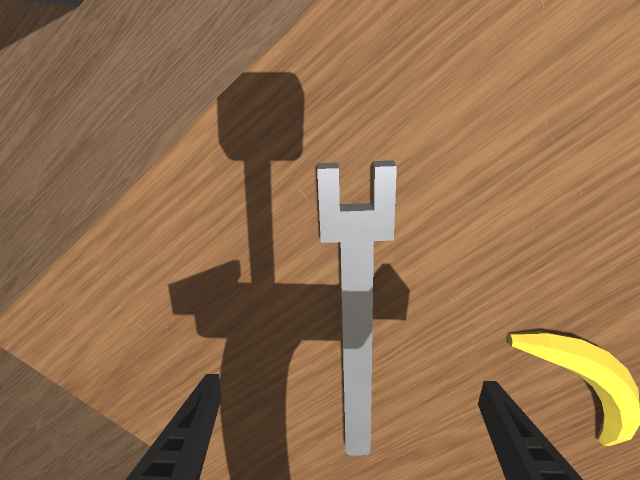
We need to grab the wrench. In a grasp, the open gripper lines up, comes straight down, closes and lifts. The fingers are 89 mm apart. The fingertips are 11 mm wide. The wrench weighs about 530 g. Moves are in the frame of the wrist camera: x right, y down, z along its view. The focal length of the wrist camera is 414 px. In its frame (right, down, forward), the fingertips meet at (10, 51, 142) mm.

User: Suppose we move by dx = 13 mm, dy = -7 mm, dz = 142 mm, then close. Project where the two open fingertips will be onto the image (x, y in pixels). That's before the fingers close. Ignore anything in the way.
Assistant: (288, 302) and (419, 305)

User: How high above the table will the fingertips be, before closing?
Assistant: 5 mm

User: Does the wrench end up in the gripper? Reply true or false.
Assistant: true

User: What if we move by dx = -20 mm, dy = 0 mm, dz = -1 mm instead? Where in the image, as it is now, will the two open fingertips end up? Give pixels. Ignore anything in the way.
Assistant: (160, 387) and (421, 393)

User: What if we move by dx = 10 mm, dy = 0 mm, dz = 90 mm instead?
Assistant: (275, 329) and (435, 333)

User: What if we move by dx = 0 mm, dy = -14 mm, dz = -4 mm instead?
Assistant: (217, 347) and (484, 353)

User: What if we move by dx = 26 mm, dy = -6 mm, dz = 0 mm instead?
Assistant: (295, 367) and (556, 373)
